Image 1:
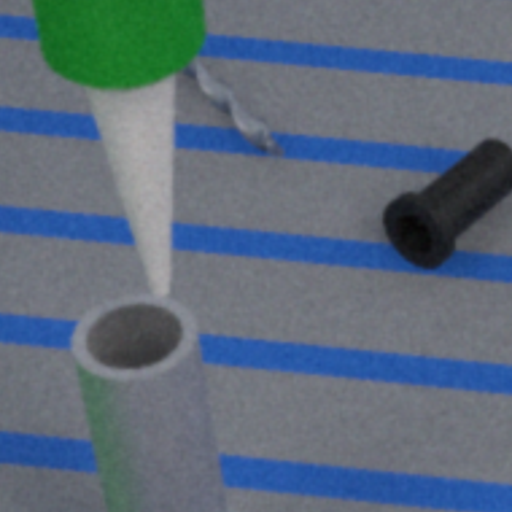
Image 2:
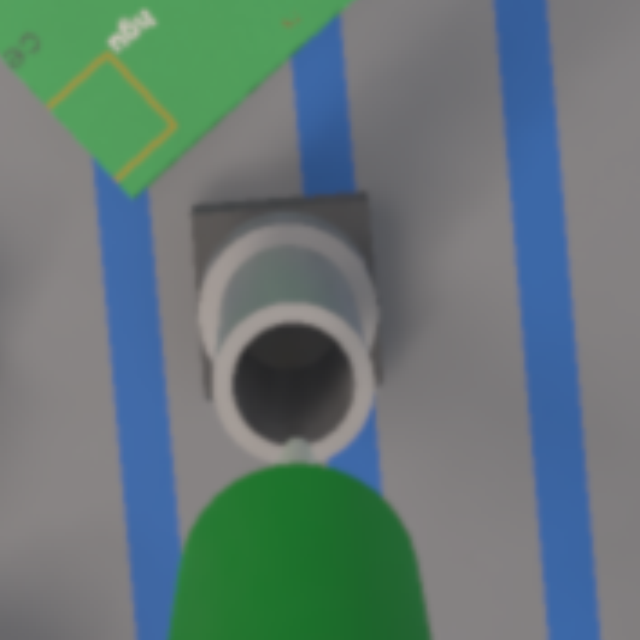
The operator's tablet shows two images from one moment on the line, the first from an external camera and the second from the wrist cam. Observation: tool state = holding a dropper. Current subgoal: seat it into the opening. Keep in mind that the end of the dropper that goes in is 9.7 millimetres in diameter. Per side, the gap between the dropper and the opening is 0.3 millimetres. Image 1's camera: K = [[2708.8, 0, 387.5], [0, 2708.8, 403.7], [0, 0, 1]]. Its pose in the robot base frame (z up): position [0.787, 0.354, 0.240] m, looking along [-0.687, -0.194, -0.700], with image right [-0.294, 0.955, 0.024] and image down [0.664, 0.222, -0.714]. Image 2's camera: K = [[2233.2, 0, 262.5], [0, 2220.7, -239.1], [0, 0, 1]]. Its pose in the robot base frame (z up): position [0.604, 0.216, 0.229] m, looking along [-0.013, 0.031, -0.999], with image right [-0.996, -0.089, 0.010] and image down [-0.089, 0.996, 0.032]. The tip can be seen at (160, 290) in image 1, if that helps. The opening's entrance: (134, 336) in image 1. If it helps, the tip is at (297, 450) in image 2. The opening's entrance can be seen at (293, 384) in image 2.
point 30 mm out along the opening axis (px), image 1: (90, 107)
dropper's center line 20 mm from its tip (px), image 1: (138, 138)
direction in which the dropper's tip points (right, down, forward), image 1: [0.05, 0.71, 0.70]
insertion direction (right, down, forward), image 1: [0.08, 0.72, 0.69]
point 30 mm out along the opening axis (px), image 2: (300, 475)
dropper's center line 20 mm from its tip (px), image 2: (298, 526)
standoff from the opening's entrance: 7 mm
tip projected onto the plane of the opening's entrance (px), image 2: (295, 430)
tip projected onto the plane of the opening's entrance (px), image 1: (169, 338)
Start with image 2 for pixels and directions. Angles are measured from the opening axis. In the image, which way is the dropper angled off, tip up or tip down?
Tip up
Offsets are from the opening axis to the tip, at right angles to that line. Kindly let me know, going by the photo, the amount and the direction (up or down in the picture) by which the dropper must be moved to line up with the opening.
Up, 4 mm
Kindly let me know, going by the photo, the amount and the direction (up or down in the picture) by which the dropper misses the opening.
Down, 4 mm
